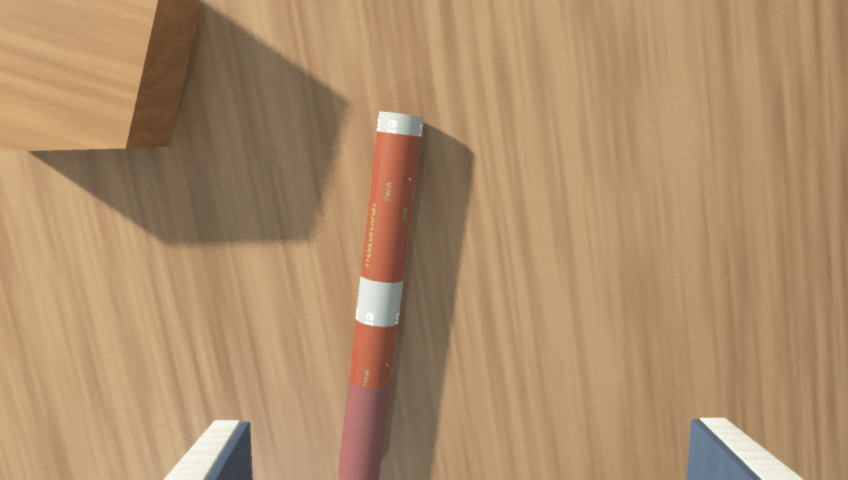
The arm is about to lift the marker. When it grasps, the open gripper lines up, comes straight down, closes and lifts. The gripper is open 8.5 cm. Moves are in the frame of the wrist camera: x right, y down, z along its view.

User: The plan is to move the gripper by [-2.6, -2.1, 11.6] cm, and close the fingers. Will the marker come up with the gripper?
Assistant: Yes.

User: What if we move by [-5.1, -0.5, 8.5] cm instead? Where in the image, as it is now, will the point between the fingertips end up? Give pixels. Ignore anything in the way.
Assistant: [296, 361]

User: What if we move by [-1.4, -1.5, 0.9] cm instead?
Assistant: [402, 382]

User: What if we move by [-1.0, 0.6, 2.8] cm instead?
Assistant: [422, 451]
